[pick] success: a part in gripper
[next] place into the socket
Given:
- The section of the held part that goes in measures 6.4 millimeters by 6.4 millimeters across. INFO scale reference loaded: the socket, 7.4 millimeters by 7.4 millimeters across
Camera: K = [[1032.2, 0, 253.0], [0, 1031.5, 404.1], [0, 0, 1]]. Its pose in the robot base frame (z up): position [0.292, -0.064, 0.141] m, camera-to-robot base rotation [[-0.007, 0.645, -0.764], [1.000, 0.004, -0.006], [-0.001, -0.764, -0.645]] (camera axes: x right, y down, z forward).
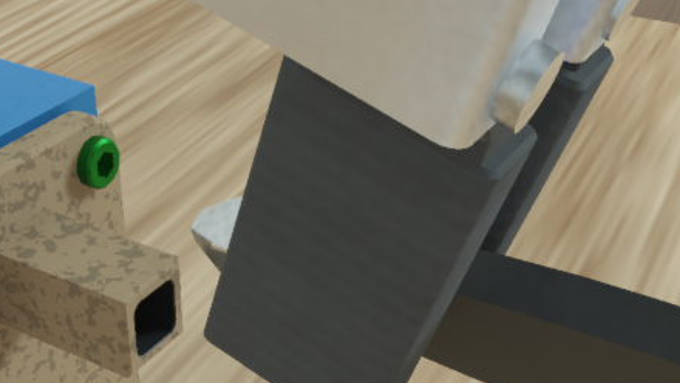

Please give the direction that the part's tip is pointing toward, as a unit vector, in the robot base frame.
[-0.47, -0.88, 0.05]
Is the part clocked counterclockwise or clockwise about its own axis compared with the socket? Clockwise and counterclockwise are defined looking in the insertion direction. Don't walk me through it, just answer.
Counterclockwise
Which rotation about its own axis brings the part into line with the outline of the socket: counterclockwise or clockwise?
Clockwise
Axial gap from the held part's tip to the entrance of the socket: 6.9 mm
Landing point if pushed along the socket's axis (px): (145, 207)
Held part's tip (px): (199, 225)
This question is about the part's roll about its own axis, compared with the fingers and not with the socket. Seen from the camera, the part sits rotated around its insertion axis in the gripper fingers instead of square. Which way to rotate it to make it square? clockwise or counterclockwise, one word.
clockwise
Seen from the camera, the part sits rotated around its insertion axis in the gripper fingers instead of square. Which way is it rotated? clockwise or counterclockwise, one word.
counterclockwise
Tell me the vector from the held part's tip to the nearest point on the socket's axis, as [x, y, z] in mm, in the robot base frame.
[-0.2, 0.2, -14.4]
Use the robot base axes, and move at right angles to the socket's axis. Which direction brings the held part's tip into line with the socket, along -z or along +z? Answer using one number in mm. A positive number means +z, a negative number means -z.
-14.4
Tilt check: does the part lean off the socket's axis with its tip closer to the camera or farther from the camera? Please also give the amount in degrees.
5° closer
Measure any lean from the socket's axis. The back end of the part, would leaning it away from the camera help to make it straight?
No
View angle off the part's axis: 65°
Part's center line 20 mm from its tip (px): (379, 285)
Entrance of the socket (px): (155, 318)
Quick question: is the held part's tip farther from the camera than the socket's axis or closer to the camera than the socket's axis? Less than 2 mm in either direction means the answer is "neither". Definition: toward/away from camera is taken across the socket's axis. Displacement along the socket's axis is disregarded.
Closer
